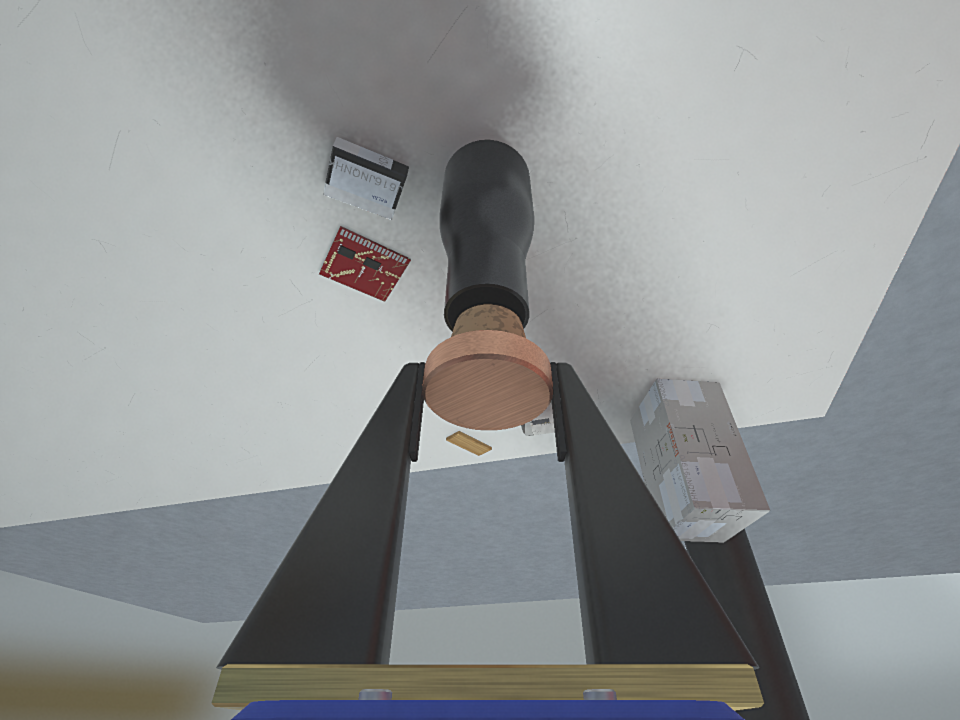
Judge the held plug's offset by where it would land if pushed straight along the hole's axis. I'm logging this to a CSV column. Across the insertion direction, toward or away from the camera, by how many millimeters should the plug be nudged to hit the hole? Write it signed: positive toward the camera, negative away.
-6.0
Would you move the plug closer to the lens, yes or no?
No
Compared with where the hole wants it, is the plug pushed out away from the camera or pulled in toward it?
Pulled in
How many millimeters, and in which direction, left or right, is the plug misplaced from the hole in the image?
0.7 mm, right
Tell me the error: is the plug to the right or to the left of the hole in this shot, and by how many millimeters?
To the right, 0.7 millimeters
